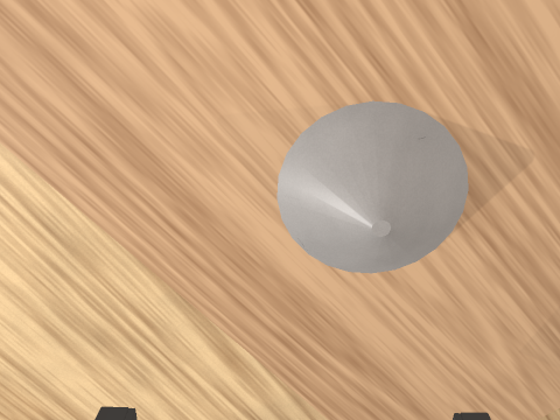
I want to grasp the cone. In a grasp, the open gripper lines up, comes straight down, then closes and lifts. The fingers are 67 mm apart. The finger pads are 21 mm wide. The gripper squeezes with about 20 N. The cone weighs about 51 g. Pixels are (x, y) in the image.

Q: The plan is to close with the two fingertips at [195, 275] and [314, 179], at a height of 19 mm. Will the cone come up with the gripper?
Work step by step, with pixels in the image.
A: Way in: clear.
Between the pads: nothing. They close 3 mm short of it.
Answer: No
